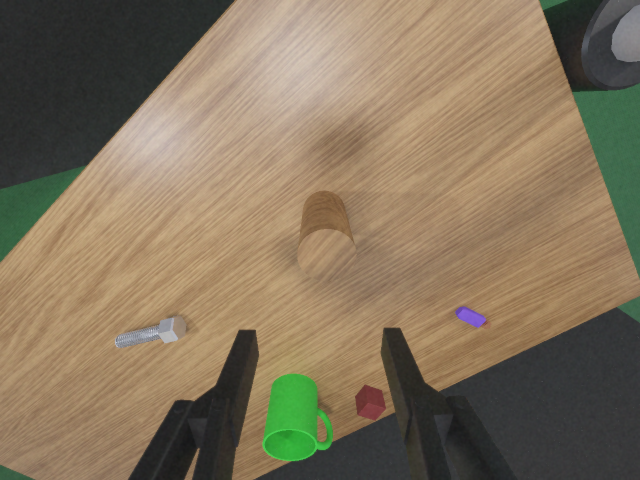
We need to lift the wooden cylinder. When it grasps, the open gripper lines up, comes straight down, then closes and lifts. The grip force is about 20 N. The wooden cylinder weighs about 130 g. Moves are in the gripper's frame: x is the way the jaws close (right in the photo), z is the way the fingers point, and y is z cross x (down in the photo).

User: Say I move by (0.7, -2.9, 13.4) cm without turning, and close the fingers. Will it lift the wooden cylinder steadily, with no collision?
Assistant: No.

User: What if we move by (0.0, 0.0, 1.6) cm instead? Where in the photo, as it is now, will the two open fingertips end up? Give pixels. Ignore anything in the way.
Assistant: (262, 321) and (376, 320)

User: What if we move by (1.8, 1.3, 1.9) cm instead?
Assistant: (294, 335) and (402, 333)

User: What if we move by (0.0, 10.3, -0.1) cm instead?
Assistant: (272, 455) and (369, 453)

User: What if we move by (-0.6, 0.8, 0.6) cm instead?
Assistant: (250, 346) and (367, 344)
